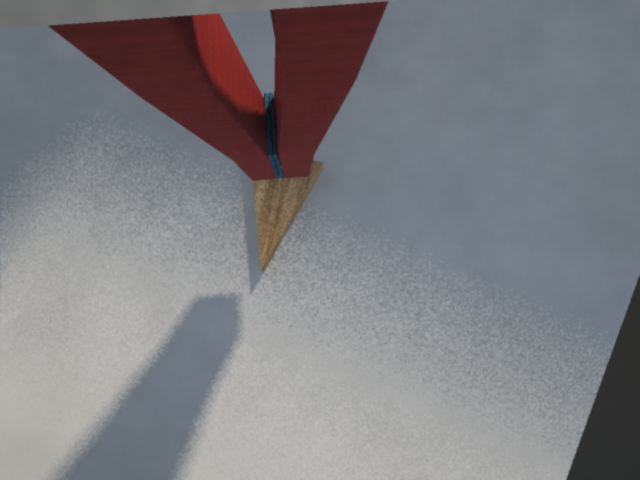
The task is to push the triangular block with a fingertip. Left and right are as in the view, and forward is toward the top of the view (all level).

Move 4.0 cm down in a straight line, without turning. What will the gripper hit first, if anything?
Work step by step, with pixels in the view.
Path of the gripper's tip: [278, 152] to [286, 180]
Height above the table: 6.9 cm to 2.9 cm
Nothing is in the way.
Answer: Nothing
